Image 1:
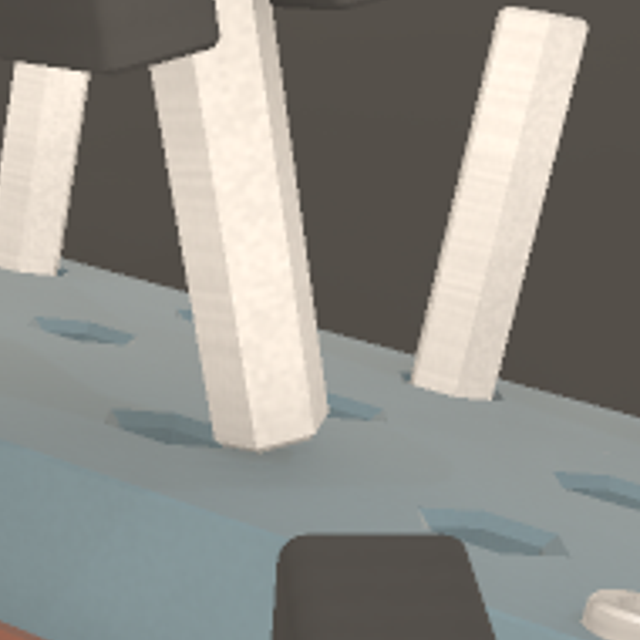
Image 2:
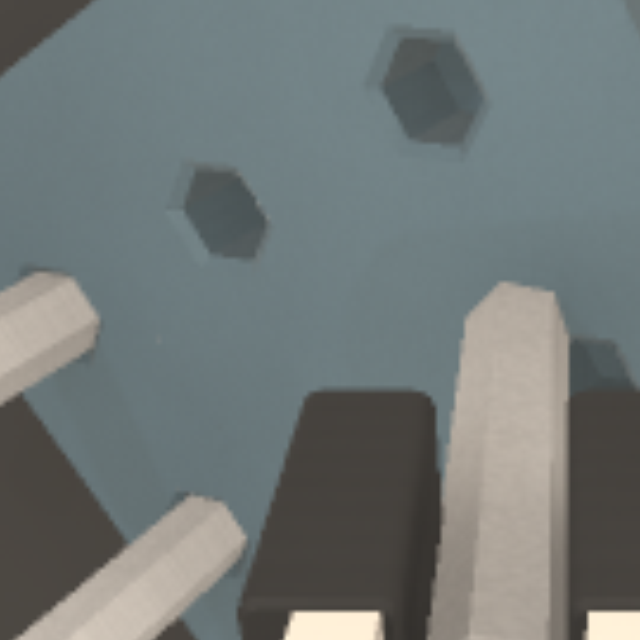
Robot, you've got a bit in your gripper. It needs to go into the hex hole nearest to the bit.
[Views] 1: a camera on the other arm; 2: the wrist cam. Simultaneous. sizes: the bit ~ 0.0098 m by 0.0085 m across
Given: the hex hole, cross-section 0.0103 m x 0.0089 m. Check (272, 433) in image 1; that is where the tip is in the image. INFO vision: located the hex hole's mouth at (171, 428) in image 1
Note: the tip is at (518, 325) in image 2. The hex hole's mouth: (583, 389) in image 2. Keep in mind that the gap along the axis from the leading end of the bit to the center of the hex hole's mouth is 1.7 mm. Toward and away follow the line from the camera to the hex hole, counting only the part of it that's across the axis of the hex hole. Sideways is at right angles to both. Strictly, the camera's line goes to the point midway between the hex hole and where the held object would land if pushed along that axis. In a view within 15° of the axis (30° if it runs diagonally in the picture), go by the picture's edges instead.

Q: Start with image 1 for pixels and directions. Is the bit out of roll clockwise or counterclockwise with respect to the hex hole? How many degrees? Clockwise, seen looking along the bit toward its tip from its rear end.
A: clockwise, 14 degrees

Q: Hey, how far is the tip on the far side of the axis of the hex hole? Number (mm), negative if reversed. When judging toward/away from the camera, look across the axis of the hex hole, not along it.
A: -2.5

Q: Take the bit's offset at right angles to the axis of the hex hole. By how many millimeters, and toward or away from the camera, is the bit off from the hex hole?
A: 2.5 mm toward the camera.

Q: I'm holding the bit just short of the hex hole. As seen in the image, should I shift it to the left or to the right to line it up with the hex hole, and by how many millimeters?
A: To the left, 8.4 mm

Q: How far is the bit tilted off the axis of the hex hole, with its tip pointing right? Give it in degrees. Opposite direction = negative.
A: +20

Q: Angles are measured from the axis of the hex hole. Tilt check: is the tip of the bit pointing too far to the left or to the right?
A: right

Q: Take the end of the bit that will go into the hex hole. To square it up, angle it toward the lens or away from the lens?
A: Toward the lens

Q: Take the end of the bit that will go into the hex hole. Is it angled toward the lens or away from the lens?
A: Away from the lens
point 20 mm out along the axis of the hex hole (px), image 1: (218, 184)
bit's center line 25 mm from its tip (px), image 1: (224, 123)
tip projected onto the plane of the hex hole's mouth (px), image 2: (525, 318)
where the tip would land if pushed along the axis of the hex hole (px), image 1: (268, 453)

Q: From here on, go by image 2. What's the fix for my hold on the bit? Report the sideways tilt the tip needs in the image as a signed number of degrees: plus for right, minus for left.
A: 19°

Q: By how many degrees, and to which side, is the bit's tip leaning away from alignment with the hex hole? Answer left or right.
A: 19 degrees, left
